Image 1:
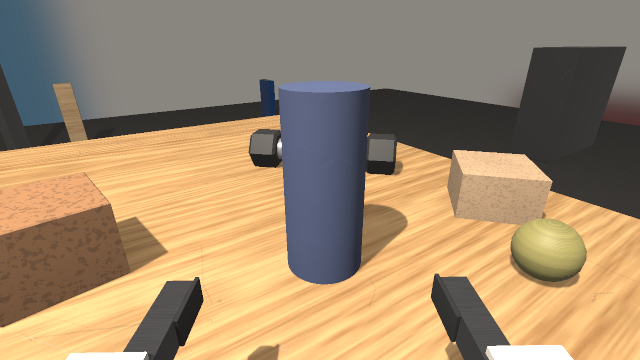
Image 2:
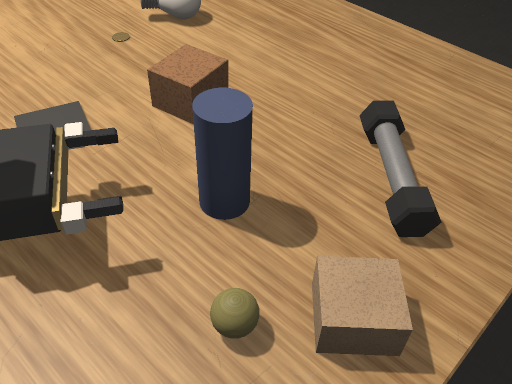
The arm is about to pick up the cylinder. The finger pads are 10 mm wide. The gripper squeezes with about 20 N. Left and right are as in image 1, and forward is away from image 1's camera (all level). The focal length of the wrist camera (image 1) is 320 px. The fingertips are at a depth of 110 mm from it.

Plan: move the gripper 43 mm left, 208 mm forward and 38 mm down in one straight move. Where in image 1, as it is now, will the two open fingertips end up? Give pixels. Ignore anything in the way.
(235, 170) and (315, 169)

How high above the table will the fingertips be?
18 mm

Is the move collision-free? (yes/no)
no
